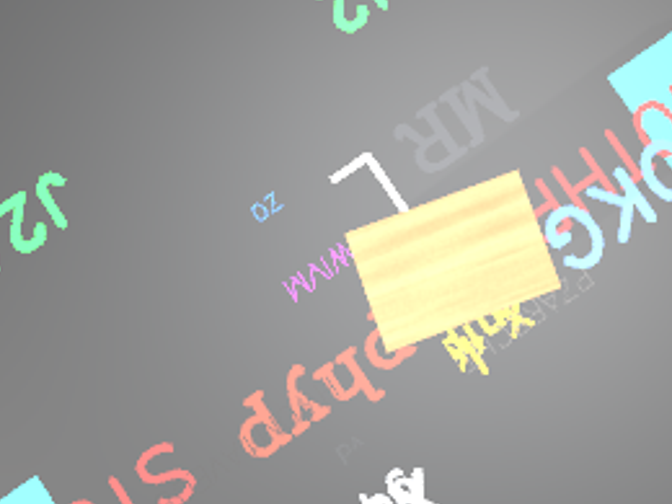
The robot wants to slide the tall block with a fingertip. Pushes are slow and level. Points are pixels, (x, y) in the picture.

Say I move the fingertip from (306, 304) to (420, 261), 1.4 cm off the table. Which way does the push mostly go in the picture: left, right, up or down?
right

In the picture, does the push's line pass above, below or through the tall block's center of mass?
Through it

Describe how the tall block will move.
It slides along with almost no turn.
